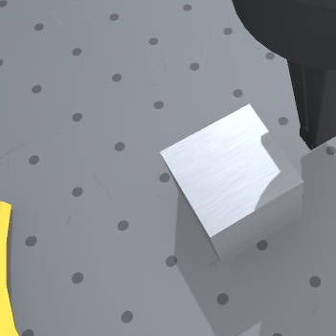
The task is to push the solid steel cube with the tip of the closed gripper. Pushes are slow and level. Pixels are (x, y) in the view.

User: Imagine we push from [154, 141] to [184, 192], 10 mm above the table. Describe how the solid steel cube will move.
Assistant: It slides, and turns counterclockwise by about 20° (seen from above).
